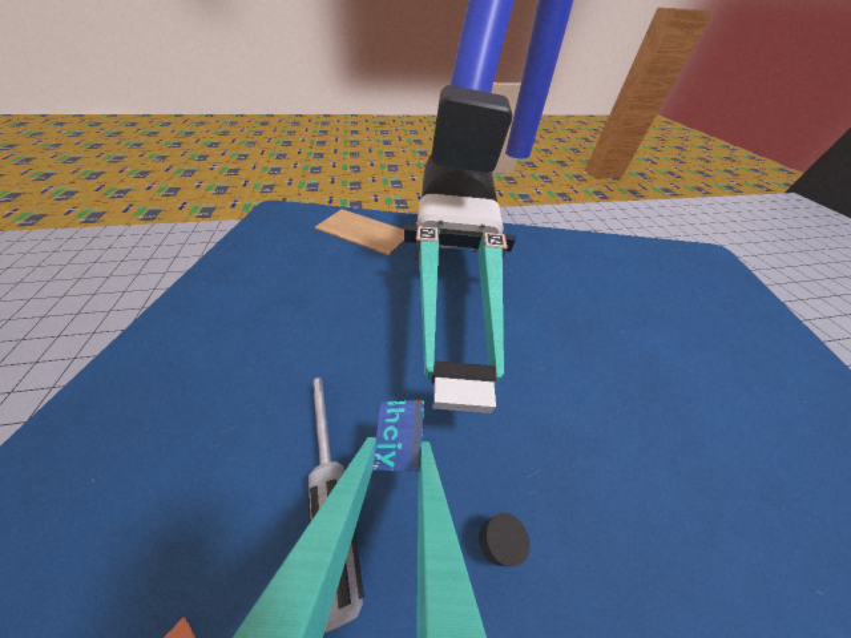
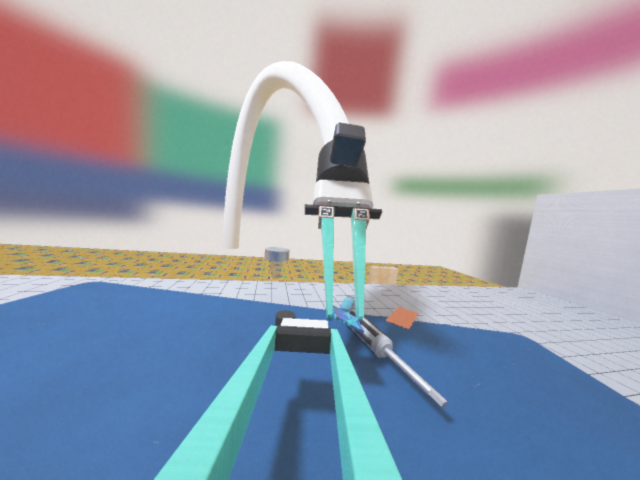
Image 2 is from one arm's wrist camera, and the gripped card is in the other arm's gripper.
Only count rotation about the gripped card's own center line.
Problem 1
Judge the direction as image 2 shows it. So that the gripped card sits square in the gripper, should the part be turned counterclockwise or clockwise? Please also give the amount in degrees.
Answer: counterclockwise, 24°

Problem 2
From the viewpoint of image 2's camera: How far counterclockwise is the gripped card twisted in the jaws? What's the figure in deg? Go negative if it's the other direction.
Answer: -24

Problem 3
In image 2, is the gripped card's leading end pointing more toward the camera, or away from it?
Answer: toward

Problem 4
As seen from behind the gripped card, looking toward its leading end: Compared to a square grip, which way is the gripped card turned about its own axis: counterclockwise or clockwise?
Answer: counterclockwise

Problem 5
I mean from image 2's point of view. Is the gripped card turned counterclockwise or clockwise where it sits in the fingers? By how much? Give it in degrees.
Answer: clockwise, 24°
